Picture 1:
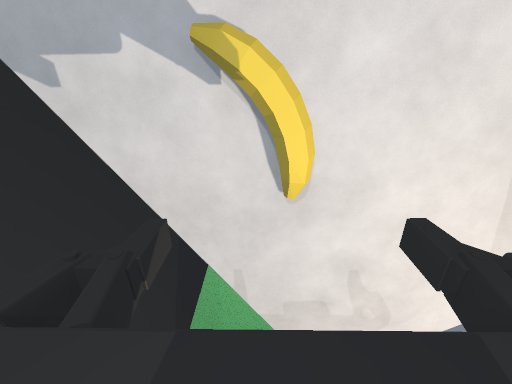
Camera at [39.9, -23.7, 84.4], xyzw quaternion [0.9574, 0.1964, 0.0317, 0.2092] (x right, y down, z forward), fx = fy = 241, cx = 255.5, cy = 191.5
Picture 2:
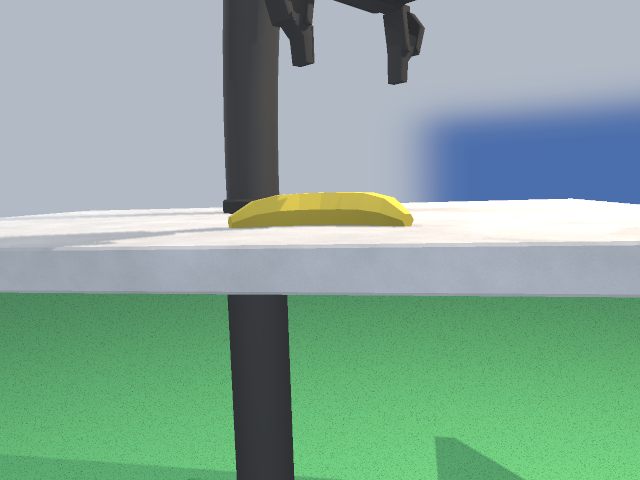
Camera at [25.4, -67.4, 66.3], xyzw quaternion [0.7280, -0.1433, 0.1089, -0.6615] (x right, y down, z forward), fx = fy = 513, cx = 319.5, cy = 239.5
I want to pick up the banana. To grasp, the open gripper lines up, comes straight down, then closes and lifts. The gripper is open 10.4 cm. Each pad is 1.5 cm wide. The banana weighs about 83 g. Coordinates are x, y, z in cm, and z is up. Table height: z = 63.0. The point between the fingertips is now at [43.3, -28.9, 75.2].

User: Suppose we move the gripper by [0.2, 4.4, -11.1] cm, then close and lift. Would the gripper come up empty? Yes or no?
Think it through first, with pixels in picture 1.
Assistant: Open fingertips: [234, 112] and [364, 110]
Their height above the table: 1.1 cm
Way in: clear.
The fingers overlap it by 1.7 cm from their tips.
Width at the pads: 4.0 cm
Once gripped, the pads press on it head-on.
Weight: about 83 g
Center of mass: [273, 110], 0.6 cm horizontally from the middle of where it's gripped
The pads can hold that.
Answer: No
